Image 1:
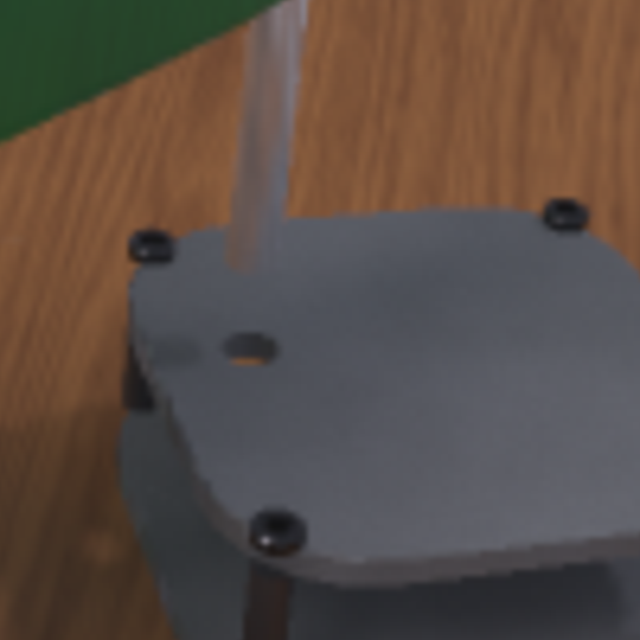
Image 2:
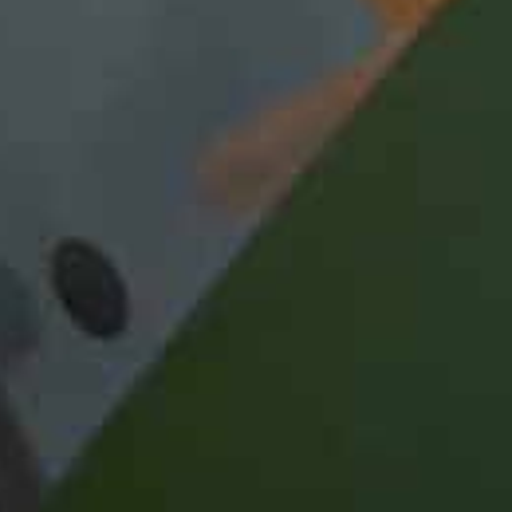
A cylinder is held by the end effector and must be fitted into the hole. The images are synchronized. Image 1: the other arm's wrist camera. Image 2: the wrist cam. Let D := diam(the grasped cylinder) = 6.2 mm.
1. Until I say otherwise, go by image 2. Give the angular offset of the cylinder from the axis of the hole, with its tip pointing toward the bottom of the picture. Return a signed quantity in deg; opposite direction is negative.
0.0
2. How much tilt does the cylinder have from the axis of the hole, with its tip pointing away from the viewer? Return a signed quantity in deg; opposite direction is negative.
0.0
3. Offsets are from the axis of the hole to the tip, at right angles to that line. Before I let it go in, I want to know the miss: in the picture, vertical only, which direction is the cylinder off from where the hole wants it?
Up
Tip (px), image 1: (251, 260)
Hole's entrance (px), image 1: (251, 348)
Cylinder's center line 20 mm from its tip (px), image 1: (267, 110)
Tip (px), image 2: (229, 185)
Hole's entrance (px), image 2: (90, 288)
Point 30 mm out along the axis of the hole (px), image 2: (490, 64)
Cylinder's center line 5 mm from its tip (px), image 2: (295, 147)
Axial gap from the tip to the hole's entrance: 11.7 mm
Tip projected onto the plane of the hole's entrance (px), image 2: (75, 271)
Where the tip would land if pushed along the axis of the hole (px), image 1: (243, 342)
